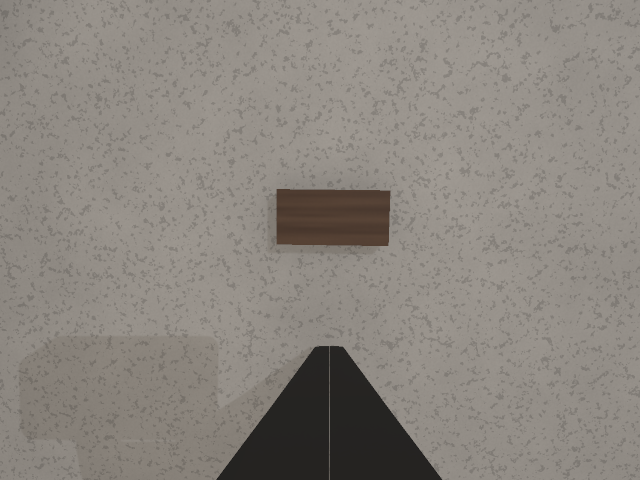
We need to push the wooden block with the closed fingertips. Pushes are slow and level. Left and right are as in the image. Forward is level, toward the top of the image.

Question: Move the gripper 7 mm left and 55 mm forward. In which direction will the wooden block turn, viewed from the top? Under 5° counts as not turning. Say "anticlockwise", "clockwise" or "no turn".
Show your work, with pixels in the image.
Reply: The push goes from (329, 349) to (310, 208).
In the image, it goes mostly up.
The center of mass is at (332, 216).
The push's line passes left of the center of mass.
Pushing up, left of the center of mass, turns it clockwise.
Answer: clockwise

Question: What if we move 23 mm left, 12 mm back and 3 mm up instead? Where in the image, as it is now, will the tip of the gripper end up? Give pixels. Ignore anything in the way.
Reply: (269, 382)

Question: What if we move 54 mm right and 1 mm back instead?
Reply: (468, 353)
